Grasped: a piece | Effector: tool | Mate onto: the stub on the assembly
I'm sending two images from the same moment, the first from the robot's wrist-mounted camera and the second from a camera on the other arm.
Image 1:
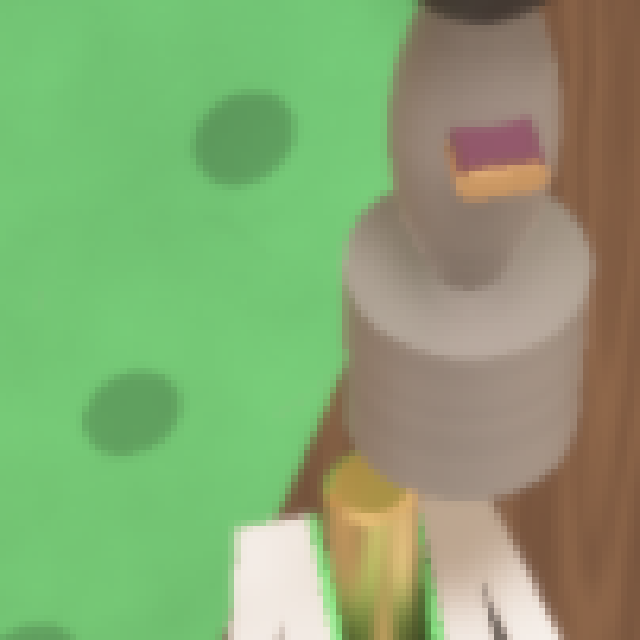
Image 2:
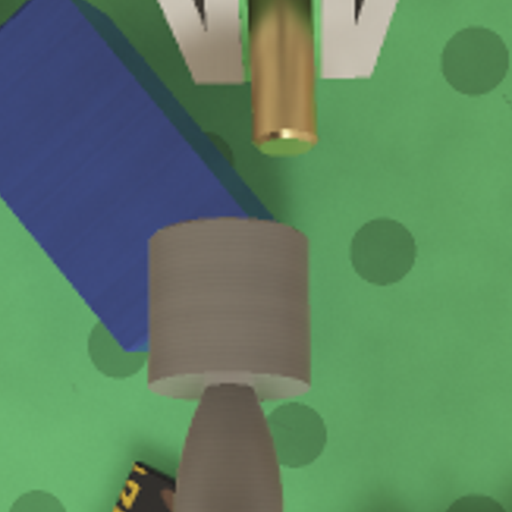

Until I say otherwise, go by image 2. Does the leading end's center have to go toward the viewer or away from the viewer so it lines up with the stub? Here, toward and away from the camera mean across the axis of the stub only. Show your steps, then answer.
Image 2: leading end at (229, 239), stub at (285, 147)
Image 1: leading end at (461, 411), stub at (370, 482)
Let g be the gap along the axis, d the offset away from image 2's camera, and s the offset to the right in image 2
s ≈ -5.1 mm
In image 2 it looks 7.5 mm out along the axis: 0.95 g + 0.33 d + 0.01 s = 7.5
In image 1 it looks 3.8 mm out along the axis: 0.62 g + 0.78 d - 0.11 s = 3.8
Solving: g = 9.0 mm, d = -3.0 mm
Answer: Away

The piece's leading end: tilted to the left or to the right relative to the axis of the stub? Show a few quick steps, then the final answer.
Leading end at (229, 239)
20 mm back along its center line: (229, 473)
If it were straight, that would be at (237, 473)
The difference has a component of 8.8 px to the left
At about 12.04 px/mm, that's 8.8 / 12.04 = 0.7 mm
Its tail end leans asin(0.7 / 20) = 2° that way, so its leading end points to the right
Answer: Right

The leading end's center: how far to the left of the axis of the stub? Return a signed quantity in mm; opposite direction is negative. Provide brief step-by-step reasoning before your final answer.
Leading end at (229, 239), stub at (285, 147)
Gap along the axis ≈ 9.0 mm
Pushed straight on, it lands at (226, 138)
Its miss has a component of 59.2 px to the left
Scale that way ≈ 11.52 px/mm
Offset = 59.2 / 11.52 = 5.1 mm
Answer: 5.1
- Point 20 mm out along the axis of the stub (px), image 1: (358, 260)
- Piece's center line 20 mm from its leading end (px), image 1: (471, 171)
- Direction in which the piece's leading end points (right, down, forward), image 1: [-0.01, 0.56, 0.83]
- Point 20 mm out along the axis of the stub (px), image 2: (295, 371)
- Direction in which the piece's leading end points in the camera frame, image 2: [0.00, -0.99, 0.15]
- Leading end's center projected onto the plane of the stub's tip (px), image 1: (462, 506)

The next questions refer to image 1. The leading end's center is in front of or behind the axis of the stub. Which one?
In front

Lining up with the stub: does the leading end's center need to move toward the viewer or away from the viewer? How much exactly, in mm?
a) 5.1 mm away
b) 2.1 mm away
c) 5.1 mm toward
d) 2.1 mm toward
b

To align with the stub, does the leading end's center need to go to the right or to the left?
Left

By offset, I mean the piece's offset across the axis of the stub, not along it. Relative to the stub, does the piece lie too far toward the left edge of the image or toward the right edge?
It lies too far toward the right edge.
